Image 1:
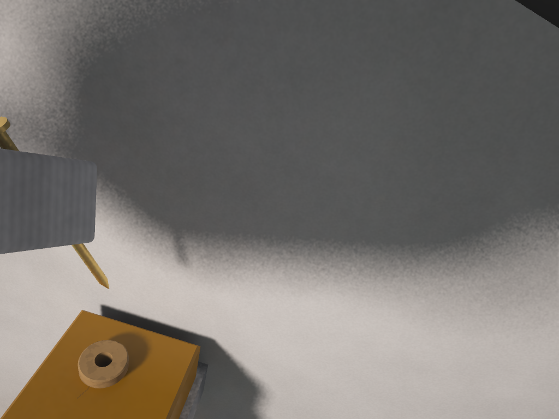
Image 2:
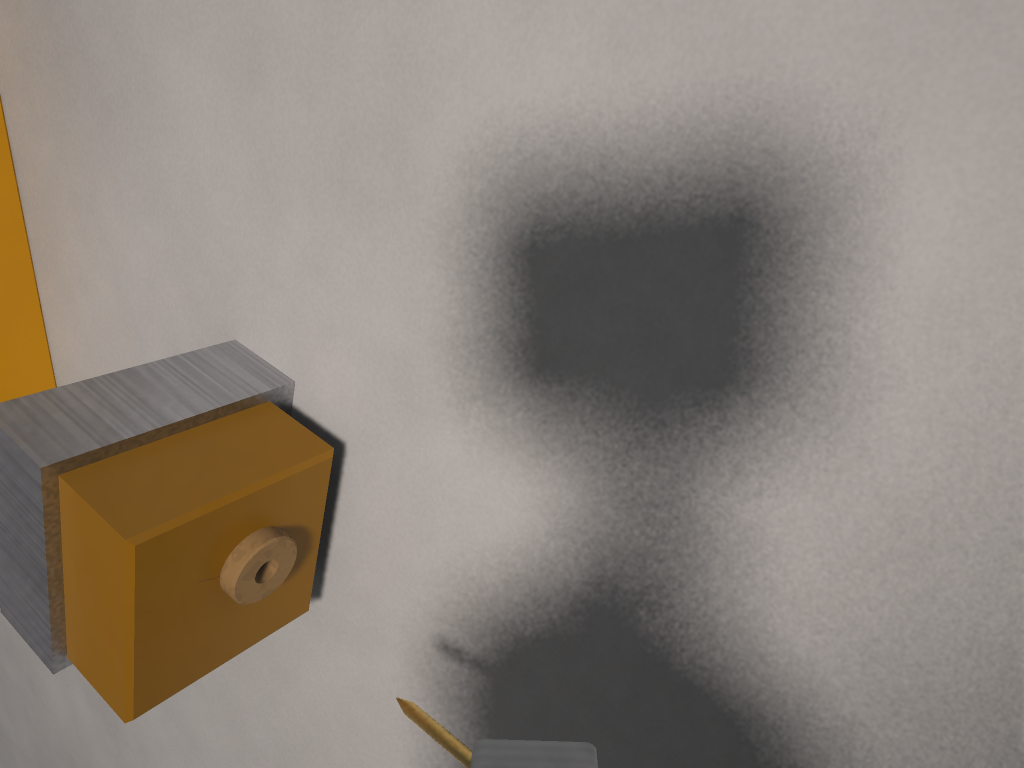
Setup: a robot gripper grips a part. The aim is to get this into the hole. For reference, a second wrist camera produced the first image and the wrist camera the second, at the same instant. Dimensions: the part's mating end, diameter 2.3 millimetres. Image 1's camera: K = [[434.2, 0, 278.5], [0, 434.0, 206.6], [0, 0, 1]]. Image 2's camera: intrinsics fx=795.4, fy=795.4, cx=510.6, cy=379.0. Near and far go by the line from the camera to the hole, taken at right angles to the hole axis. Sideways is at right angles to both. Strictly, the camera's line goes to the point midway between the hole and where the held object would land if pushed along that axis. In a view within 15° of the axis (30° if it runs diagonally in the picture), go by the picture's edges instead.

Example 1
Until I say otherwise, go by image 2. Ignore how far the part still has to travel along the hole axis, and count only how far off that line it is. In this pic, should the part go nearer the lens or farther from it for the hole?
Nearer

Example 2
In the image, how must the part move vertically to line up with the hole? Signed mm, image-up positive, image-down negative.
+1.4 mm

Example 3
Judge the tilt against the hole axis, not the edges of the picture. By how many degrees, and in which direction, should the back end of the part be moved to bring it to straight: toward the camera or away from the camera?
21°, away from the camera
